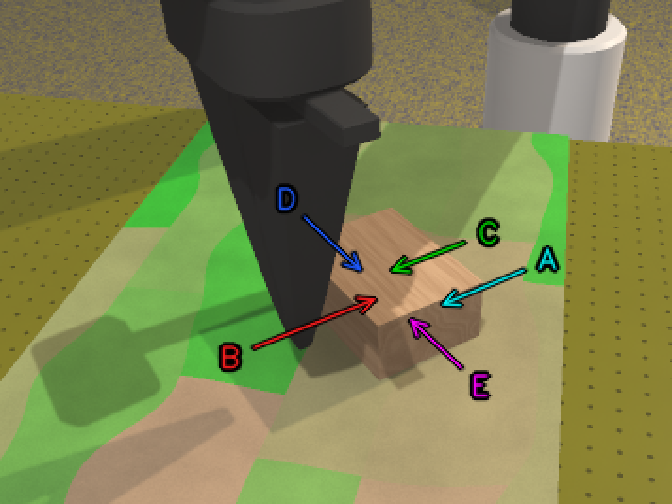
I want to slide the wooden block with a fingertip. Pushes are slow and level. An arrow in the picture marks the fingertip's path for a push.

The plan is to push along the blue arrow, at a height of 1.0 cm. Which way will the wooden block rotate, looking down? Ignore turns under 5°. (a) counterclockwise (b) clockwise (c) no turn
c
